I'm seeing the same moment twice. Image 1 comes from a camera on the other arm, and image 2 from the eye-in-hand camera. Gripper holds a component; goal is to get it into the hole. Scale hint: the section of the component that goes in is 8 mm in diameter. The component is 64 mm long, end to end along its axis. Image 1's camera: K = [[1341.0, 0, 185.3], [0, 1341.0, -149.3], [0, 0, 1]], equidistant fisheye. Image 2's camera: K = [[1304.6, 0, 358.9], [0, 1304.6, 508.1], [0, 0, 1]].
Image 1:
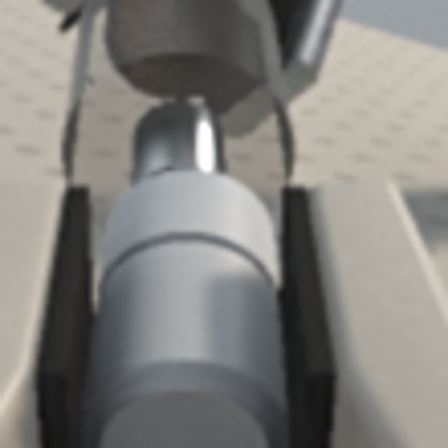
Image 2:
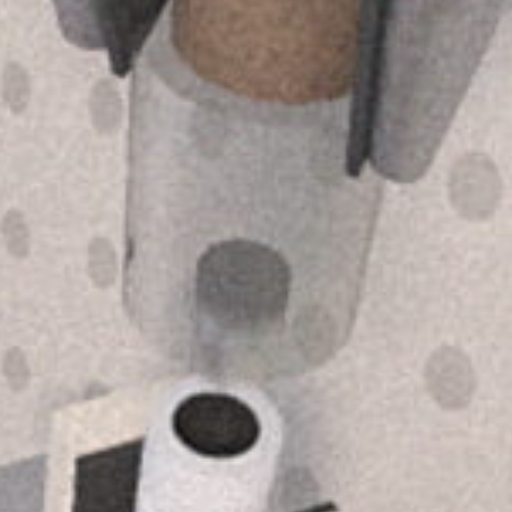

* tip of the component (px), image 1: (179, 205)
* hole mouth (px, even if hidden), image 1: (189, 241)
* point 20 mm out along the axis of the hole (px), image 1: (192, 123)
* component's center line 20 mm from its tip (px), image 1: (177, 92)
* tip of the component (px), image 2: (232, 361)
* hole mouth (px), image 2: (216, 424)
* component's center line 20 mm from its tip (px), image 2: (256, 182)
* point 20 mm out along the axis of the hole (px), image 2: (246, 265)
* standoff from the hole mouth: 7 mm
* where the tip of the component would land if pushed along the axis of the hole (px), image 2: (222, 414)
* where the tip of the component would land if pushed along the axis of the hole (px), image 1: (177, 253)
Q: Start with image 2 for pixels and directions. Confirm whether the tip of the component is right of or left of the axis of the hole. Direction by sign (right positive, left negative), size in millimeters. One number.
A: 0
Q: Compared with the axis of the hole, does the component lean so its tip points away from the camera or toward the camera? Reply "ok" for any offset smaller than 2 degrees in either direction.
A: ok
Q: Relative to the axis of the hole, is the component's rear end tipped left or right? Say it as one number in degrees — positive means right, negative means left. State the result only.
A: -3
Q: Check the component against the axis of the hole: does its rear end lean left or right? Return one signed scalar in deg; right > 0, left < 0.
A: -3
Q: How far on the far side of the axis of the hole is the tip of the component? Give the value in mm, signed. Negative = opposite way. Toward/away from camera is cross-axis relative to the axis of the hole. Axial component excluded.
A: 1
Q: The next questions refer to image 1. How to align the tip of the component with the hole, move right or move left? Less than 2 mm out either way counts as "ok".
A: ok
